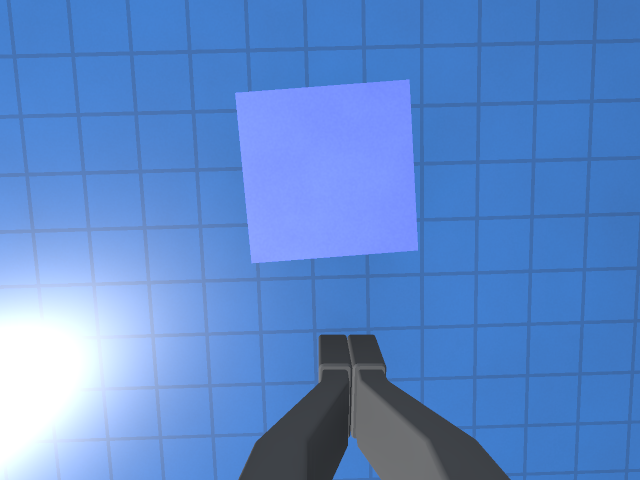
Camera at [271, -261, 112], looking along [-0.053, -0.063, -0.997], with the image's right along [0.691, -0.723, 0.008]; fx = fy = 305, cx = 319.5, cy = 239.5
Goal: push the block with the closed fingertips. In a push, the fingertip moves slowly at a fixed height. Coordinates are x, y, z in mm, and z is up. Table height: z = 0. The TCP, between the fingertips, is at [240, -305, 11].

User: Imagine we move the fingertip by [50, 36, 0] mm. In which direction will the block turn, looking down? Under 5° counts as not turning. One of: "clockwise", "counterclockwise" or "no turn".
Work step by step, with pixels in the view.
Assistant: The push goes from [346, 367] to [373, 187].
In the view, it goes mostly up.
The center of mass is at [327, 178].
The push's line passes right of the center of mass.
Pushing up, right of the center of mass, turns it counterclockwise.
Answer: counterclockwise

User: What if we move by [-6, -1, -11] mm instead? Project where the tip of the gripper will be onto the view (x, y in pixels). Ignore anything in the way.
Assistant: [335, 366]
